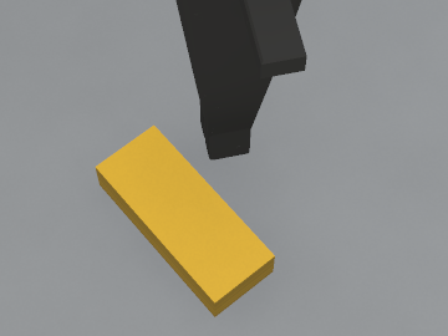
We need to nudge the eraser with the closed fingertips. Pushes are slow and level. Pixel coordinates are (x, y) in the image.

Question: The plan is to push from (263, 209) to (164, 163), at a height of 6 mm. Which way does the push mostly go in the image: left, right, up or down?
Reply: left

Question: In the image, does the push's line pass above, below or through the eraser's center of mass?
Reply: Above it

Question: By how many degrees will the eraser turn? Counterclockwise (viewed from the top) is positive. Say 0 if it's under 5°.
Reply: 9
